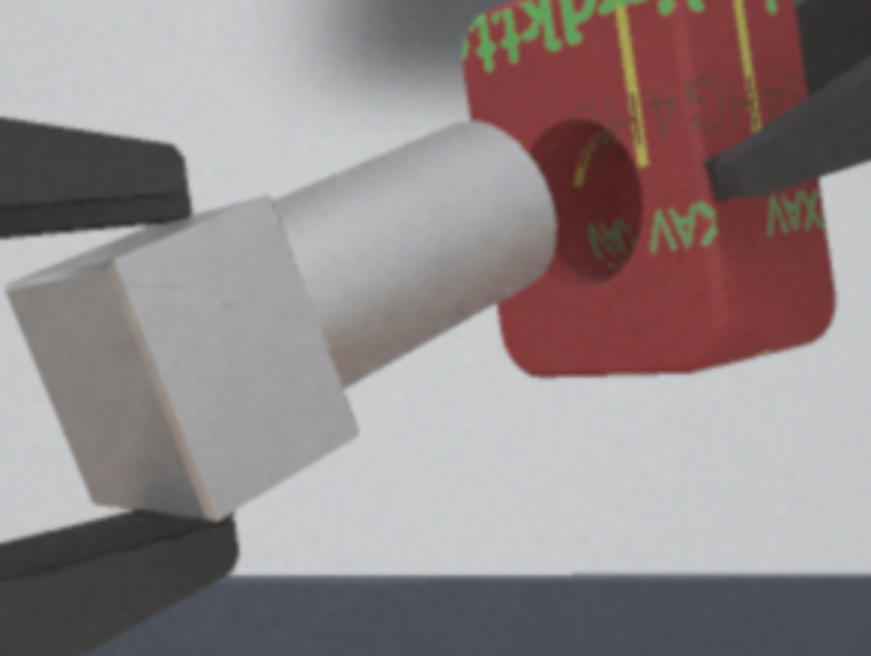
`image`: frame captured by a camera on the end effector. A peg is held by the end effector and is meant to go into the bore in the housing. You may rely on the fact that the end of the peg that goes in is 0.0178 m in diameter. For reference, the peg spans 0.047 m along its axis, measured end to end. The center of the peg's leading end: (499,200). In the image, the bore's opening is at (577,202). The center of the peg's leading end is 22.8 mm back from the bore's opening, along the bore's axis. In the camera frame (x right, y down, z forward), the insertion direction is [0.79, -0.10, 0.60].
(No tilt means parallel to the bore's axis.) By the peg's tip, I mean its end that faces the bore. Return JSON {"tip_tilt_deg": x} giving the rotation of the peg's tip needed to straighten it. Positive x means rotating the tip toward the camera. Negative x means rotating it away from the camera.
{"tip_tilt_deg": 2}
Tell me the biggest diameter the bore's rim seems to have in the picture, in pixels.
168 px
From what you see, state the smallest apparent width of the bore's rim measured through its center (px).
123 px
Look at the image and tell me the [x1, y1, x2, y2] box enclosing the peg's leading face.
[449, 134, 552, 264]
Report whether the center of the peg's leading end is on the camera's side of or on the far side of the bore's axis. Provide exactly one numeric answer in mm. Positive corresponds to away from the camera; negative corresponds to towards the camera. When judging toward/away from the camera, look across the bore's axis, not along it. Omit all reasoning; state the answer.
-11
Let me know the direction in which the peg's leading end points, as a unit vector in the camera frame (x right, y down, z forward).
[0.72, -0.35, 0.60]
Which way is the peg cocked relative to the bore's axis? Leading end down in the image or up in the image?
up
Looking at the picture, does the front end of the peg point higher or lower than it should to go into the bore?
higher
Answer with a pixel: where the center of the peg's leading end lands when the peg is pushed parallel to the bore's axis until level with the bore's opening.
(649,185)
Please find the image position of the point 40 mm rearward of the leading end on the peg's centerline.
(174,360)
